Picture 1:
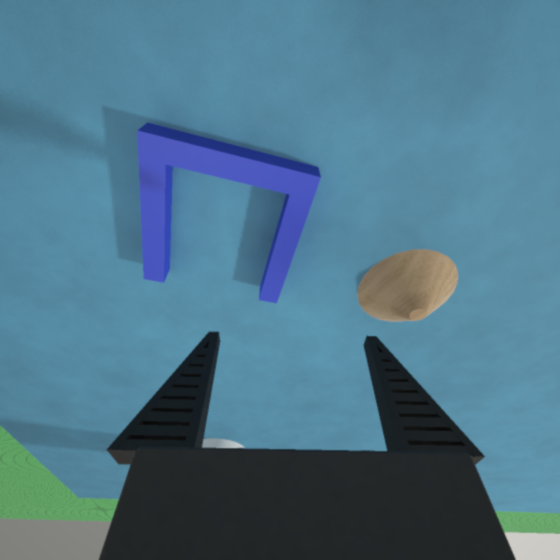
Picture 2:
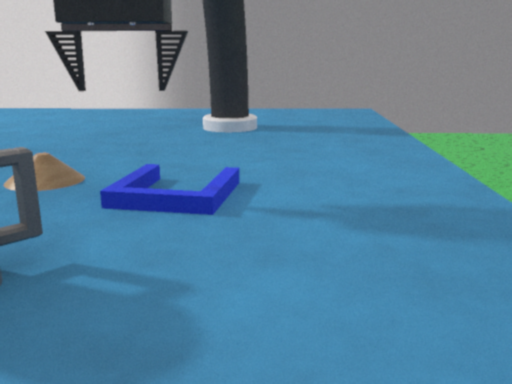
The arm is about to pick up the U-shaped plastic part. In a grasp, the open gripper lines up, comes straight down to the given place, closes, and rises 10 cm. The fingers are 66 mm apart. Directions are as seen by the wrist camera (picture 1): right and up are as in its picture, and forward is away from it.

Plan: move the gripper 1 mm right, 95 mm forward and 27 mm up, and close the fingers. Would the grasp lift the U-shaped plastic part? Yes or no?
Yes
